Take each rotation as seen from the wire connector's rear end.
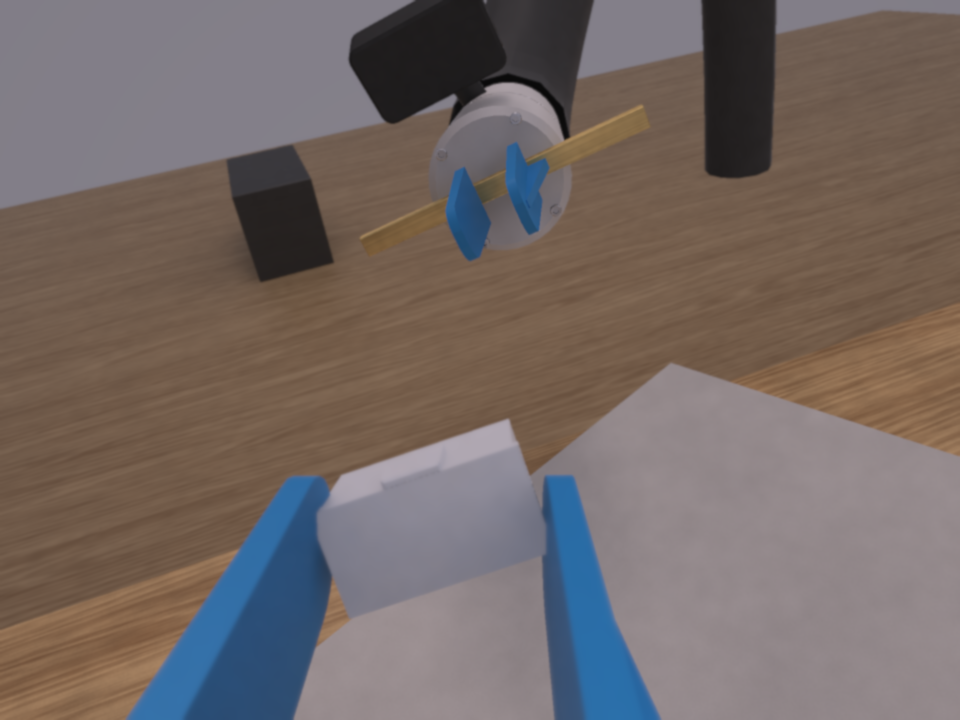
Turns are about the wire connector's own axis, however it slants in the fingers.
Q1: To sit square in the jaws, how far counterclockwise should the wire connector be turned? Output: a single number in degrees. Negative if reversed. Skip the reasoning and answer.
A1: -18.6
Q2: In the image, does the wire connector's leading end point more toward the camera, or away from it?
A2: Away
